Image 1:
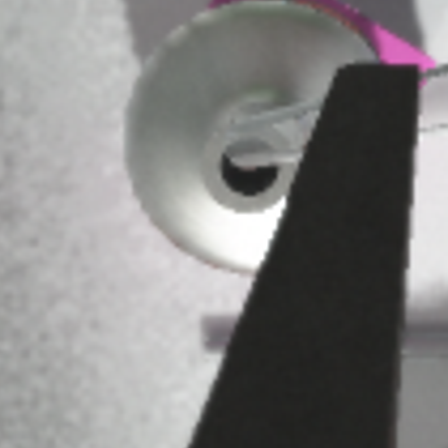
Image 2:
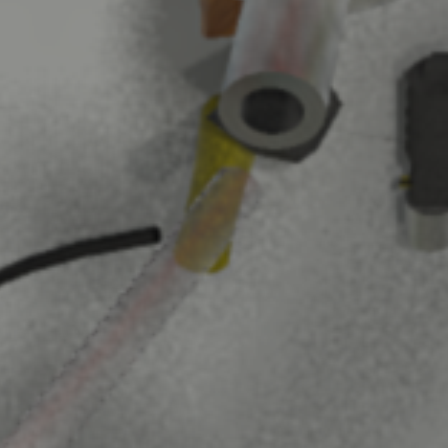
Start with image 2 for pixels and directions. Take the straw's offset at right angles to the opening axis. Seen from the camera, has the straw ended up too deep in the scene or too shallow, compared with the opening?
Too deep

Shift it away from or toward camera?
Toward

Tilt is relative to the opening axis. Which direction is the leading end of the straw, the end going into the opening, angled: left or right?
right

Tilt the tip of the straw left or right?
Left

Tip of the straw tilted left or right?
Right

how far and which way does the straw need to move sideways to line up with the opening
1.6 mm right

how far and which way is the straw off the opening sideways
1.6 mm left

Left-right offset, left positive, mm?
1.6 mm

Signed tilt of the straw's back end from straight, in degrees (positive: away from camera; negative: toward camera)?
+2°

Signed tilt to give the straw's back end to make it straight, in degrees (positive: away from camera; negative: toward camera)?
-2°
